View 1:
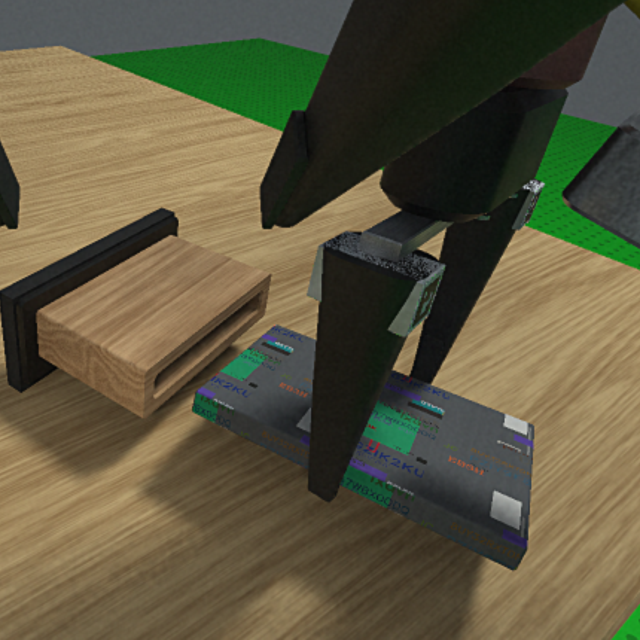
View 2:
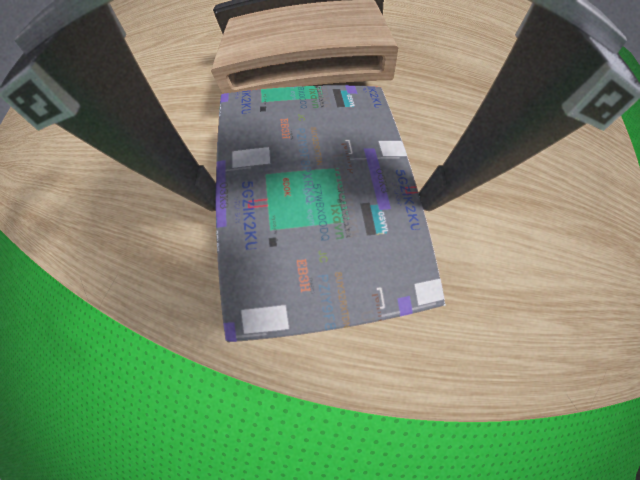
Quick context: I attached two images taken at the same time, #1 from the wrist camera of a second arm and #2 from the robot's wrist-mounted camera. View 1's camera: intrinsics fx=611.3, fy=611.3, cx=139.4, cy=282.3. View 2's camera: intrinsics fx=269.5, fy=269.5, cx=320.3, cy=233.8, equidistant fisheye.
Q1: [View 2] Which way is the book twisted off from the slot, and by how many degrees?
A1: Clockwise, 11°
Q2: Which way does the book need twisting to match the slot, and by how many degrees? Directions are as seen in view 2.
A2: Counterclockwise, 11°
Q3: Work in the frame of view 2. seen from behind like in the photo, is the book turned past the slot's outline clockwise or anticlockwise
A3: clockwise
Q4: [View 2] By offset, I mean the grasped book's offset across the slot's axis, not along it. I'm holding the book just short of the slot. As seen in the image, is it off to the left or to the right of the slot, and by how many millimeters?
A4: To the left, 1.5 mm
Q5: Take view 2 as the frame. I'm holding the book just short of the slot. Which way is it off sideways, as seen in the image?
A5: Left.
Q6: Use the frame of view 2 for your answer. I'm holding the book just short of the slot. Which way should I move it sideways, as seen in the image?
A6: Right.
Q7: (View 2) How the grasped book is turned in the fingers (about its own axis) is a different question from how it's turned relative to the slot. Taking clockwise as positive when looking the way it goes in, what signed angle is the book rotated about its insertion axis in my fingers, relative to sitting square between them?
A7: 6°
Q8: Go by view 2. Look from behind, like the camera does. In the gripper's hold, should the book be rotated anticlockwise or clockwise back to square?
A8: It should be rotated anticlockwise by 6 degrees.
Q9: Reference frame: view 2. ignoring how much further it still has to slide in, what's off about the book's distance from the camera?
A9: it's too far
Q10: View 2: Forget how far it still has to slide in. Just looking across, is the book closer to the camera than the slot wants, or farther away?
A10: farther away
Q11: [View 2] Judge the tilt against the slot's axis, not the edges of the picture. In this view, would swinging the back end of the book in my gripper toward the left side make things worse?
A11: No
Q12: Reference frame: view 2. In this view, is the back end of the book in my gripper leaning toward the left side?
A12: No
